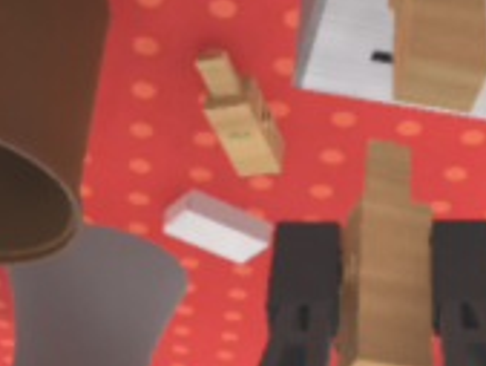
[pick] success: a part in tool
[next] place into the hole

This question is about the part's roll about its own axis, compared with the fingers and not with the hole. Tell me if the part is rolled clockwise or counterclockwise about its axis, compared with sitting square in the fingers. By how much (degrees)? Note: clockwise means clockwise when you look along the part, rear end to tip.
20 degrees clockwise
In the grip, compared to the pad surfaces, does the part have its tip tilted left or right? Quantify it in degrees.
1 degree right
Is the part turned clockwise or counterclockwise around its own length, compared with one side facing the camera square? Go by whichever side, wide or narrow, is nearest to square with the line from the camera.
clockwise
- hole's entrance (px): [392, 58]
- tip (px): [387, 145]
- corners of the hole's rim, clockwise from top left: [373, 49], [414, 57], [410, 67], [369, 60]
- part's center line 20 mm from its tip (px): [385, 253]
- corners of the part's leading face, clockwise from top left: [370, 137], [409, 146], [404, 154], [365, 145]
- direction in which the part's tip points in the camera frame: [0.02, -0.80, 0.60]
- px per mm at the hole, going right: 5.9
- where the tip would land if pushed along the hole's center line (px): [388, 67]
